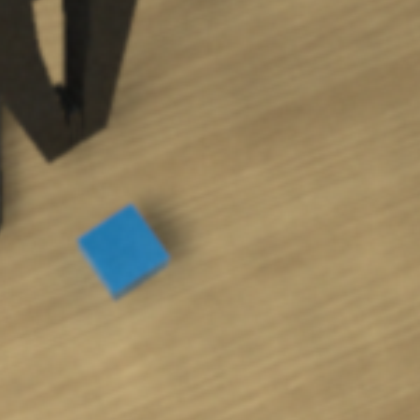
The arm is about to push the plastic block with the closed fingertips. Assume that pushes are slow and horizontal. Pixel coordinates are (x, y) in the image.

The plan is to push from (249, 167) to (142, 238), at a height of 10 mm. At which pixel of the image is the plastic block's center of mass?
(123, 253)

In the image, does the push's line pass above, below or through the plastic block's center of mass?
Through it

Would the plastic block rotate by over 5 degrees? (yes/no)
no
